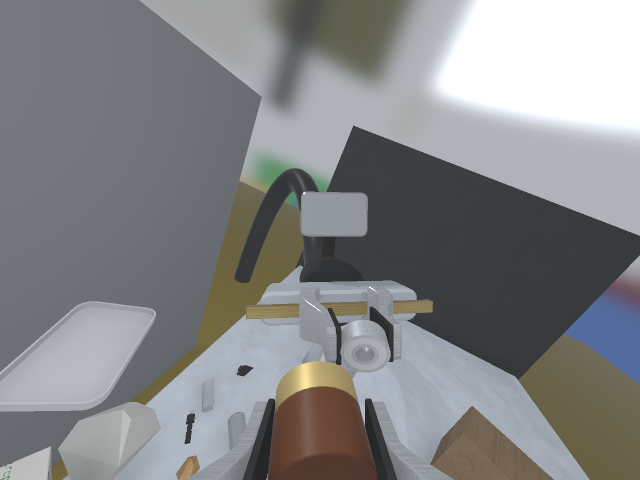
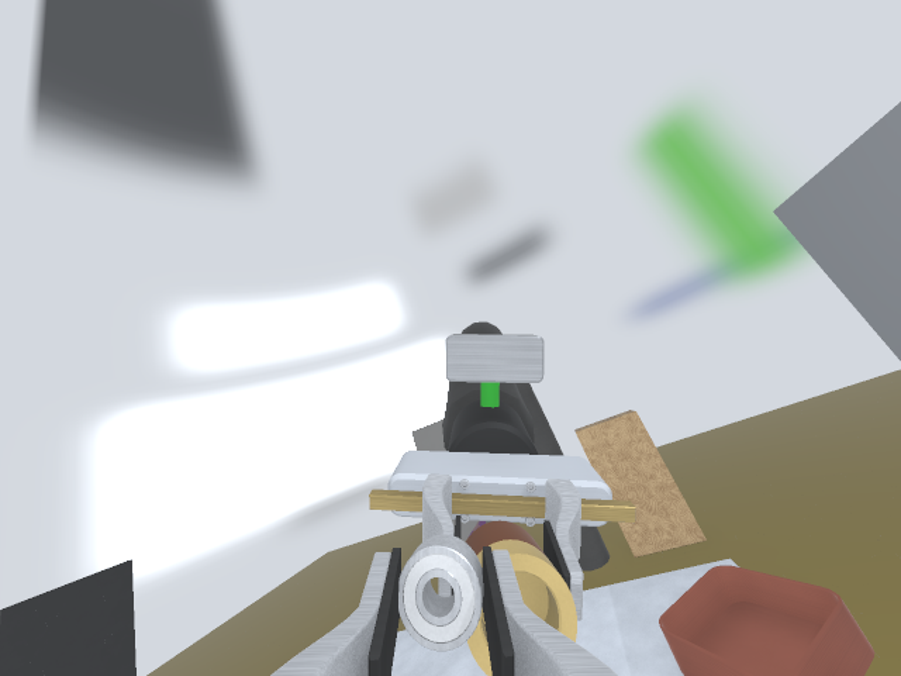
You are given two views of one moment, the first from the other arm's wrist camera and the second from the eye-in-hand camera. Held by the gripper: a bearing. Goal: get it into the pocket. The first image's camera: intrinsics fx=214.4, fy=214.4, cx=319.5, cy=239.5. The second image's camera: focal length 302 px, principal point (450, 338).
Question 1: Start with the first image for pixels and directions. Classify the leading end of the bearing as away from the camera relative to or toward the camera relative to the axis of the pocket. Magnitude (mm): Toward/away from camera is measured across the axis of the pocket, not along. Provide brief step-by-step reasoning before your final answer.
The first image: leading end at (365, 354), pocket at (315, 392)
The second image: leading end at (445, 579), pocket at (520, 618)
Let g be the gap along the axis, d the offset away from the first image's camera, and s the offset to the right in the first image
s ≈ 25.5 mm
In the first image it looks 11.6 mm out along the axis: 0.8 g - 0.6 d + 0.08 s = 11.6
In the second image it looks -15.1 mm out along the axis: 0.51 g + 0.71 d - 0.49 s = -15.1
Solving: g = 6.0 mm, d = -8.0 mm
=> toward, 8.0 mm
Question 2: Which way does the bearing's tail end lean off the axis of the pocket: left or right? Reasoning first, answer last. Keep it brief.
Leading end at (365, 354)
10 mm back along its center line: (362, 337)
If it were straight, that would be at (359, 338)
The difference has a component of 3.7 px right
At about 1.97 px/mm, that's 3.7 / 1.97 = 1.9 mm
Its tail end leans asin(1.9 / 10) = 11° that way, so its leading end points left
=> right
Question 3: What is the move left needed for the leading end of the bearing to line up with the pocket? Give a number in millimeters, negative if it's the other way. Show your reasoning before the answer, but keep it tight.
Leading end at (365, 354), pocket at (315, 392)
Gap along the axis ≈ 5.9 mm
Pushed straight in, it lands at (369, 365)
Its miss has a component of 57.9 px right
Scale that way ≈ 2.27 px/mm
Offset = 57.9 / 2.27 = 25.5 mm
=> 25.5
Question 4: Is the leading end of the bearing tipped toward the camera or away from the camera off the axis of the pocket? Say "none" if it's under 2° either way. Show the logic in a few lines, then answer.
Leading end at (365, 354)
10 mm back along its center line: (362, 337)
If it were straight, that would be at (359, 338)
The difference has a component of 0.2 px toward the camera
At about 1.58 px/mm, that's 0.2 / 1.58 = 0.1 mm
Its tail end leans asin(0.1 / 10) = 1° that way, so its leading end points away from the camera
=> none
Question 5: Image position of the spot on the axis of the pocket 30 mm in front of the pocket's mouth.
(311, 341)
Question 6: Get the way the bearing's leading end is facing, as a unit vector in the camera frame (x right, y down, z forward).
[-0.09, 0.34, -0.94]
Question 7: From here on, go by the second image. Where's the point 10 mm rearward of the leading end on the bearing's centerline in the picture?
(438, 596)
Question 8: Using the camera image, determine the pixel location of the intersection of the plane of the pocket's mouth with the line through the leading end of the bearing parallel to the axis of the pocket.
(444, 569)
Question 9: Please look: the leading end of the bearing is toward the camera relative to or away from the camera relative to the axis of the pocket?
toward
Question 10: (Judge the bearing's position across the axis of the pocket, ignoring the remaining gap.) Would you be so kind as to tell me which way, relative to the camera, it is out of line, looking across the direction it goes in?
Toward the camera
